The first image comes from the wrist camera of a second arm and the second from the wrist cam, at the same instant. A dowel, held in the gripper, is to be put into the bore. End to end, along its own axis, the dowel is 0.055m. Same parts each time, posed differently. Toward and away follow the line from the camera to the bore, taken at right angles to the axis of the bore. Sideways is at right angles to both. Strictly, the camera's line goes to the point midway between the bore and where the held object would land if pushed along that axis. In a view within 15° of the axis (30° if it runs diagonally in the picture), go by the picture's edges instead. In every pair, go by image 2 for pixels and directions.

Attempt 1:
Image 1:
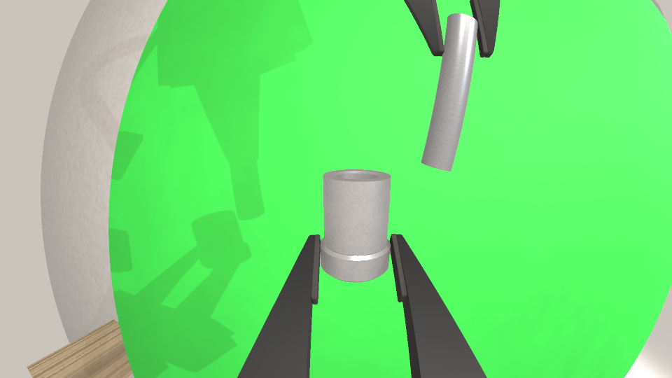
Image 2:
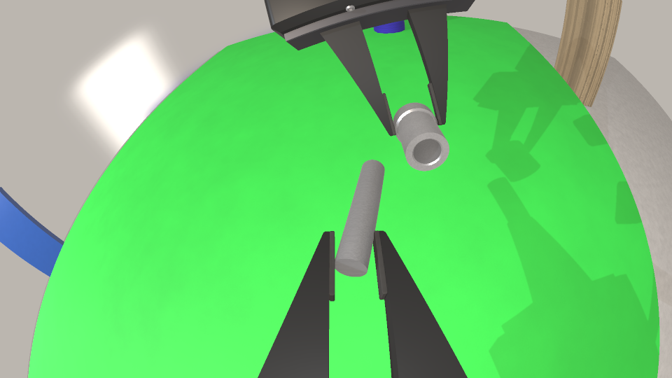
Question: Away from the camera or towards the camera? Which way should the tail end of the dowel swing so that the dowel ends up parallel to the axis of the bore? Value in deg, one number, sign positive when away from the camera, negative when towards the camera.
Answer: +5
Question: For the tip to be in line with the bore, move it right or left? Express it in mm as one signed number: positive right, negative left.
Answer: +28
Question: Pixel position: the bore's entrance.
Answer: (427, 152)
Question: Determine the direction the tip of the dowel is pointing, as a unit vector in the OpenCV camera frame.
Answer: [0.24, -0.64, 0.73]

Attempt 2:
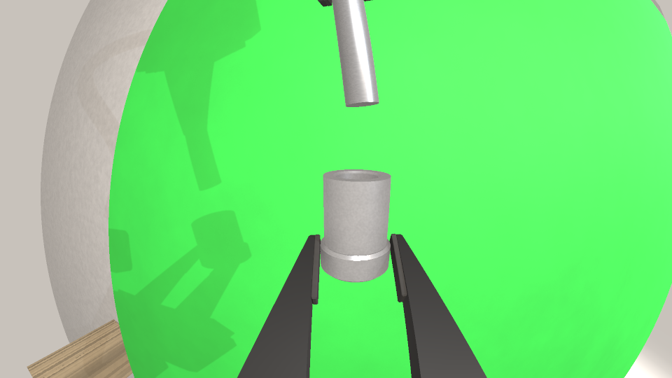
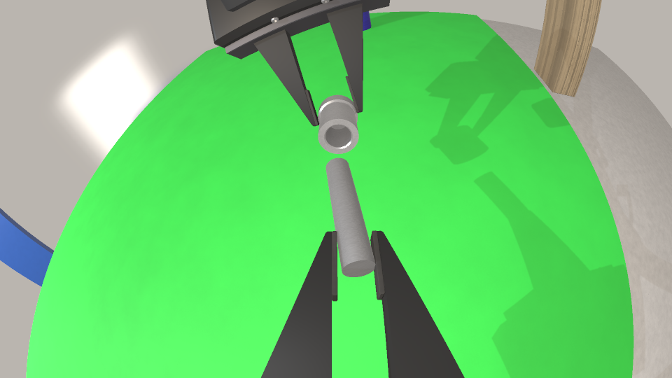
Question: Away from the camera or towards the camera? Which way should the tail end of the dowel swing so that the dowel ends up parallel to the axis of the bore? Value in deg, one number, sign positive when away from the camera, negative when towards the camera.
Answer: 0
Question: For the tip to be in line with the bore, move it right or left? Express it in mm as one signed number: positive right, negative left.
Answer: +1
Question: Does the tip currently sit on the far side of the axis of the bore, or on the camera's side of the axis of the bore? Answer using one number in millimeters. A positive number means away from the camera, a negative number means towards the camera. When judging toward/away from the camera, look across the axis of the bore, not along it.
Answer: +3
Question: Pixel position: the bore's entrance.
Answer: (338, 137)
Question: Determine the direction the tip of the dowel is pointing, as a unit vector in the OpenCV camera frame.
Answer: [-0.12, -0.66, 0.74]

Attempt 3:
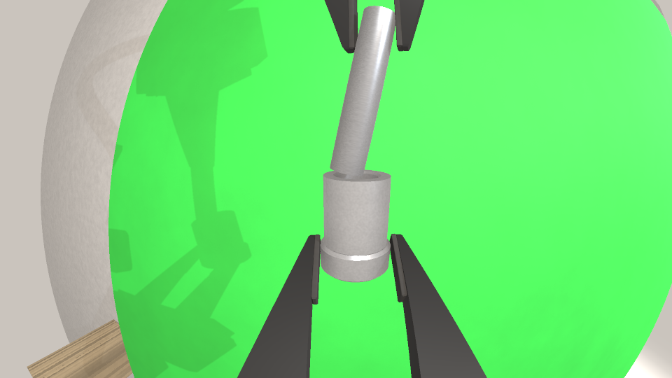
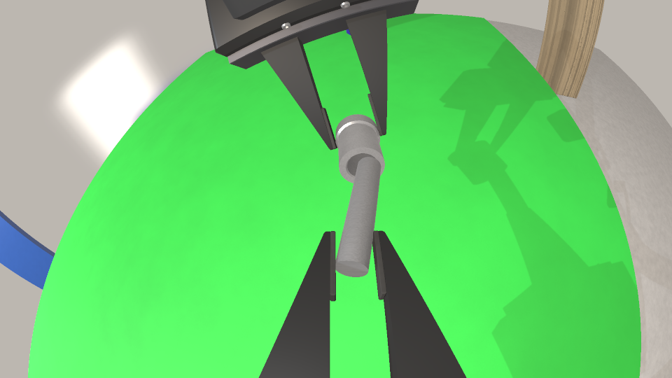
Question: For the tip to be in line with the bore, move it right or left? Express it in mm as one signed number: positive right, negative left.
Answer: -4
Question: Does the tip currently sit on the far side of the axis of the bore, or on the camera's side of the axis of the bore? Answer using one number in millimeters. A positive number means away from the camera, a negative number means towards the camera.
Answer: -1
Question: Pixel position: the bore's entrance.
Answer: (362, 166)
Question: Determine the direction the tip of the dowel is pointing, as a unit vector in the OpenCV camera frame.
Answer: [0.20, -0.67, 0.71]

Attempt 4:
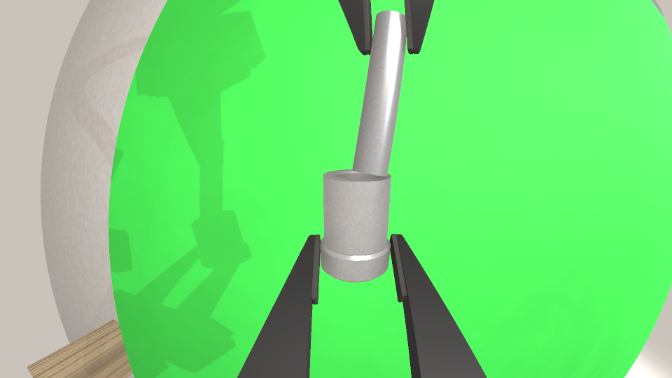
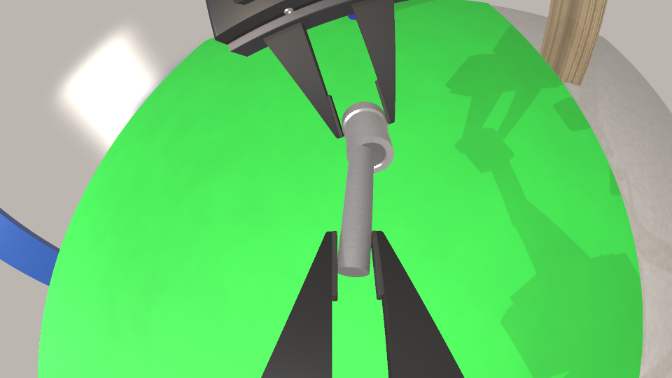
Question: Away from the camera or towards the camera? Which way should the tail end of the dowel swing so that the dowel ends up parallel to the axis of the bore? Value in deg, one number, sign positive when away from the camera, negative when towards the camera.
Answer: -6
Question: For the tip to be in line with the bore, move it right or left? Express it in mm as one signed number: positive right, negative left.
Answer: +4
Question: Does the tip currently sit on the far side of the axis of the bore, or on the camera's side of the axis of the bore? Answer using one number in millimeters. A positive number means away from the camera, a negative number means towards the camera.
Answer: -3
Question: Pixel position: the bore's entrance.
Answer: (370, 156)
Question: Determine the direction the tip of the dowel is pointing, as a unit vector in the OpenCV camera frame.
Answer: [0.11, -0.80, 0.59]
